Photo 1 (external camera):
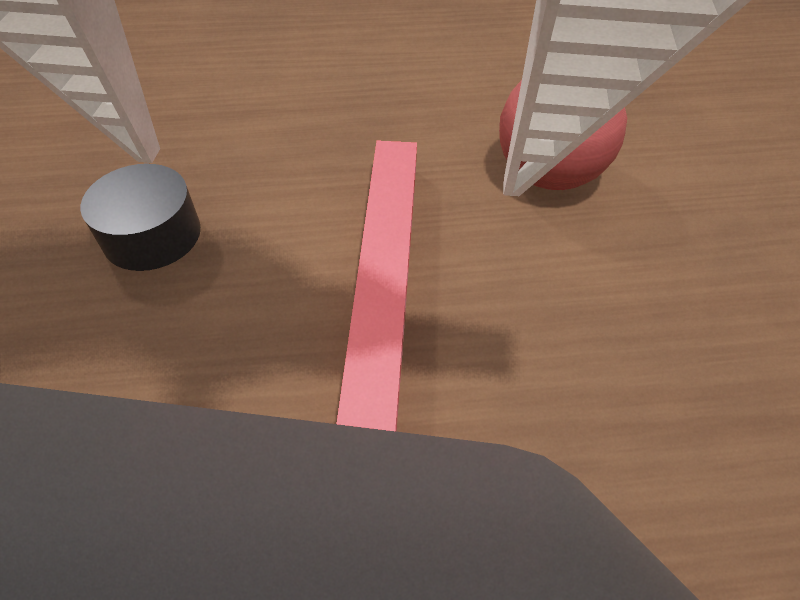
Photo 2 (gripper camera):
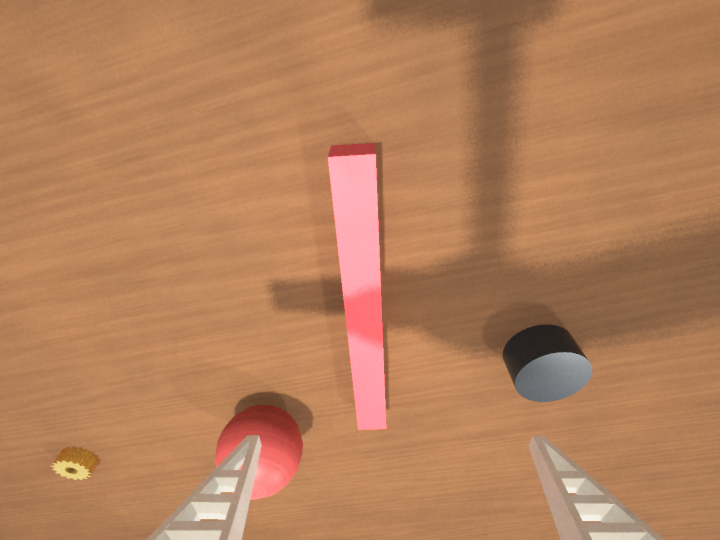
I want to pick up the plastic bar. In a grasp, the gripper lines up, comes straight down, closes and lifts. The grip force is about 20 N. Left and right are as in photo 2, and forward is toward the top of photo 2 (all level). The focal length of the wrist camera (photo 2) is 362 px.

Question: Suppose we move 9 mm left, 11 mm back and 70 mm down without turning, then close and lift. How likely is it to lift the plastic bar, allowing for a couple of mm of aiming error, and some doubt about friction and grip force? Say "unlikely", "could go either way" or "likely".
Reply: unlikely

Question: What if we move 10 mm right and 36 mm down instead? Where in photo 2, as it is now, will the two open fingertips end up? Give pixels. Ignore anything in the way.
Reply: (304, 356) and (519, 356)

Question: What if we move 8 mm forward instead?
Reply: (256, 424) and (537, 425)

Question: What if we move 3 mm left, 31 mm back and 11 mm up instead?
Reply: (256, 520) and (509, 521)

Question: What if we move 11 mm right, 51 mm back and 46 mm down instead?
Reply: (319, 412) and (491, 412)

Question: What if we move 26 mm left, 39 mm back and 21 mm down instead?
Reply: (223, 446) and (426, 446)

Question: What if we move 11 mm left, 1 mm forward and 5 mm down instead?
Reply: (228, 425) and (491, 425)

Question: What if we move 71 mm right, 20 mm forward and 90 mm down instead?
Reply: (439, 248) and (615, 247)

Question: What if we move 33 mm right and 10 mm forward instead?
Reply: (361, 421) and (647, 422)
